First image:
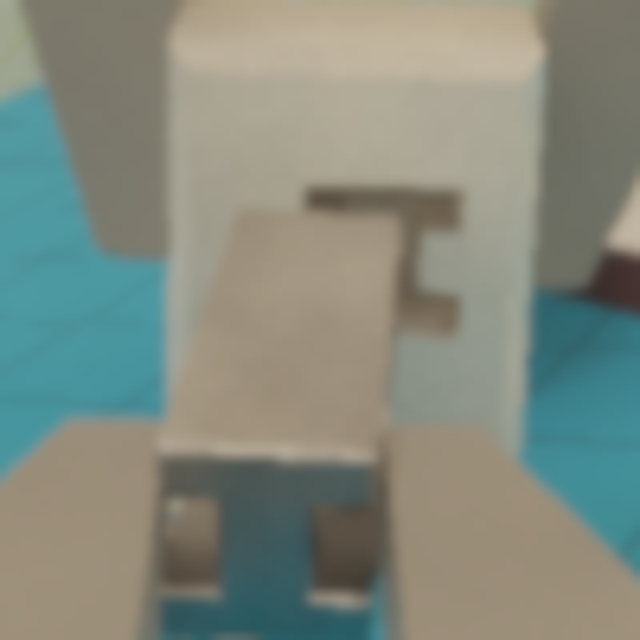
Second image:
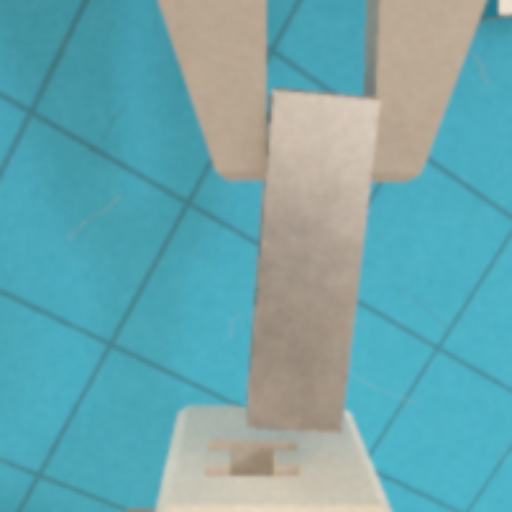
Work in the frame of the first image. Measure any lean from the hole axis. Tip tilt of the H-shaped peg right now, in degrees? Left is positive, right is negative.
-3°
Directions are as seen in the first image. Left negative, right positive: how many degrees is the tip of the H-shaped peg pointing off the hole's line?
3°
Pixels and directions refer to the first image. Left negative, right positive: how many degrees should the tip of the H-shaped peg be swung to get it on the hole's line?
-3°
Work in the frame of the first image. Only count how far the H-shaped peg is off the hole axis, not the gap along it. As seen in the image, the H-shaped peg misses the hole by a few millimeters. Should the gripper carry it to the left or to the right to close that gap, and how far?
To the right, 4.7 mm
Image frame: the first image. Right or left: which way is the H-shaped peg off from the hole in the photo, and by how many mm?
Left, 4.7 mm
